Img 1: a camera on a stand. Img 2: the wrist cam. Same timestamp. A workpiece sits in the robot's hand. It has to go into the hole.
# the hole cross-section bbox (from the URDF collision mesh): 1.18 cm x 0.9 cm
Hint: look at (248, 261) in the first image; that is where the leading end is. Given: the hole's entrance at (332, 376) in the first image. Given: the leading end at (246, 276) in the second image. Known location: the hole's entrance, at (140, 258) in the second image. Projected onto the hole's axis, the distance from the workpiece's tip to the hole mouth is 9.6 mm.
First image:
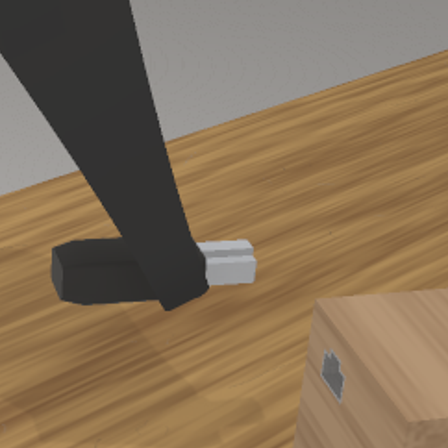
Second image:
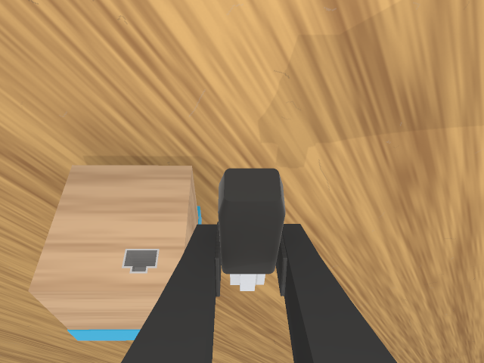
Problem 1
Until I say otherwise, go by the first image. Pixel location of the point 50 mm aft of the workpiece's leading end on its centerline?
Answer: (69, 272)
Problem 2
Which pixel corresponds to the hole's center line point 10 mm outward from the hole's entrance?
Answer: (295, 379)
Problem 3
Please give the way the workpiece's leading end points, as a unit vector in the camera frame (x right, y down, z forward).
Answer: [0.97, -0.06, 0.25]
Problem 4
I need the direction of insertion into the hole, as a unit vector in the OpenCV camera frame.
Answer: [0.97, -0.07, 0.24]
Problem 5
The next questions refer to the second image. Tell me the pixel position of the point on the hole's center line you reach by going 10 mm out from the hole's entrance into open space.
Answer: (135, 245)
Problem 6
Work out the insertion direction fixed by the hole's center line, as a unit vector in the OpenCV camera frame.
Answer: [-0.02, 0.62, 0.78]
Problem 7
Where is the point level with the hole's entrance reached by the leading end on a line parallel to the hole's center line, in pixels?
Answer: (246, 287)
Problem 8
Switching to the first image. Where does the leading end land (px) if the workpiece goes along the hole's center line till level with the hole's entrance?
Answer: (281, 259)
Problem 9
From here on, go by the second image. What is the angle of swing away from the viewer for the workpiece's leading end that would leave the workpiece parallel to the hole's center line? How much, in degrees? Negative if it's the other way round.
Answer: -1
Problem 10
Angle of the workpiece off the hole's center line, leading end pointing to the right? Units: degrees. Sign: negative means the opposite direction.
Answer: 1
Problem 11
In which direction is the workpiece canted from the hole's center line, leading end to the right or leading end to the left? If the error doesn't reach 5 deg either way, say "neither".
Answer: neither
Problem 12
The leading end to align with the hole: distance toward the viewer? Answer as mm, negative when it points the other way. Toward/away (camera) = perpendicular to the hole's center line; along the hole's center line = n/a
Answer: -21.0
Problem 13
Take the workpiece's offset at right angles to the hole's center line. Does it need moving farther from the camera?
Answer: Yes.
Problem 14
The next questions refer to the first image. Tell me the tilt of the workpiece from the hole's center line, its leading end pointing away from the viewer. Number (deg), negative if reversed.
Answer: 1
